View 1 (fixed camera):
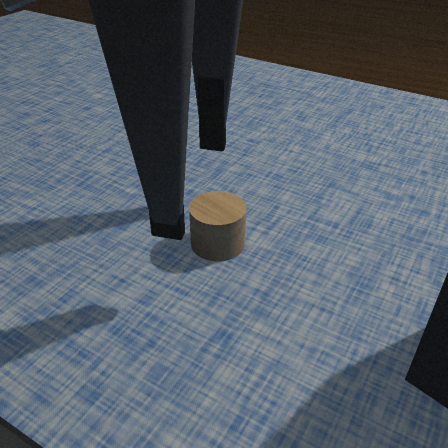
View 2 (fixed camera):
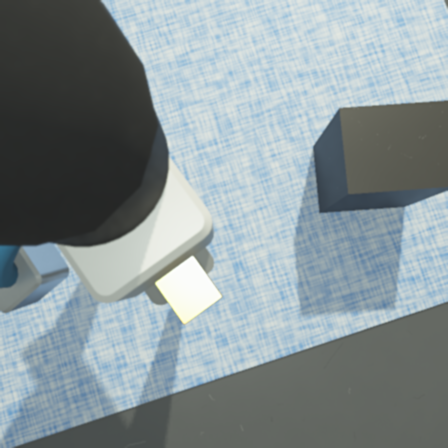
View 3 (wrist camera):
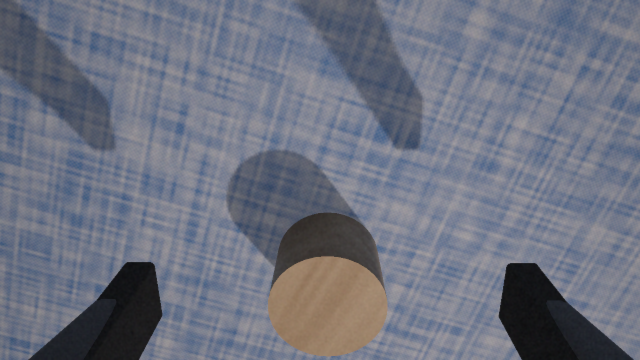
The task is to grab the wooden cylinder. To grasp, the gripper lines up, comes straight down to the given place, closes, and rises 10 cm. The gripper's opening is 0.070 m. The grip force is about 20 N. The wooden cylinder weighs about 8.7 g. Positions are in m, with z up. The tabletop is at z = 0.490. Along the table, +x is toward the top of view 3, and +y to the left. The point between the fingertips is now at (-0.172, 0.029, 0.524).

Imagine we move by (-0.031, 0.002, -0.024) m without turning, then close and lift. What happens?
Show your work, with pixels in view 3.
Open fingertips: (195, 334) and (447, 336)
Their height above the table: 0.010 m
Way in: clear.
The fingers overlap it by 0.013 m from their tips.
They only catch its edge, so the first finger pushes it aside.
Answer: A finger catches its edge, and pushes it aside.

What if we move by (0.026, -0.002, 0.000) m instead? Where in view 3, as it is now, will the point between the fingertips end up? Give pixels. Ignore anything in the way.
(341, 170)

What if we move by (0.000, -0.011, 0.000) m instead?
(382, 290)
